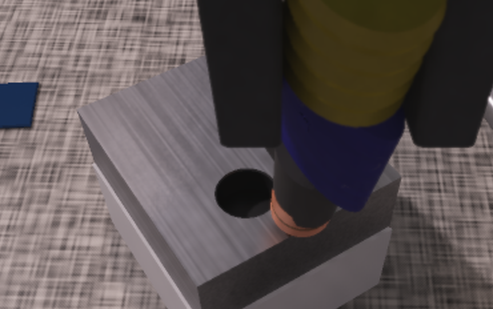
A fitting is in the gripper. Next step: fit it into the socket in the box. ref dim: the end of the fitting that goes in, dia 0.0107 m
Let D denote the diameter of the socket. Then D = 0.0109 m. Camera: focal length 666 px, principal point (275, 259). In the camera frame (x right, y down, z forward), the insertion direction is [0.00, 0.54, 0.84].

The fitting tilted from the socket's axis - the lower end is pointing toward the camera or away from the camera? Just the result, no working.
Away

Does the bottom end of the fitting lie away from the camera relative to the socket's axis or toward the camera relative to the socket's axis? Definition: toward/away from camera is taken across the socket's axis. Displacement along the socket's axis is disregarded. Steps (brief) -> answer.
Lower end at (301, 208), socket at (246, 192)
Gap along the axis ≈ 1.9 mm
Pushed straight in, it lands at (300, 215)
Its miss has a component of 22.8 px toward the camera
Scale that way ≈ 4.47 px/mm
Offset = 22.8 / 4.47 = 5.1 mm
Final answer: Toward

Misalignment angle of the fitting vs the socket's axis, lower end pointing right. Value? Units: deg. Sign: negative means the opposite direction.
-4
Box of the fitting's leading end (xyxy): [272, 181, 330, 236]
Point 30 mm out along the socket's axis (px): (238, 60)
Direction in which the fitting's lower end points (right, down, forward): [-0.06, 0.28, 0.96]
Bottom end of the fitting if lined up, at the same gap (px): (246, 186)
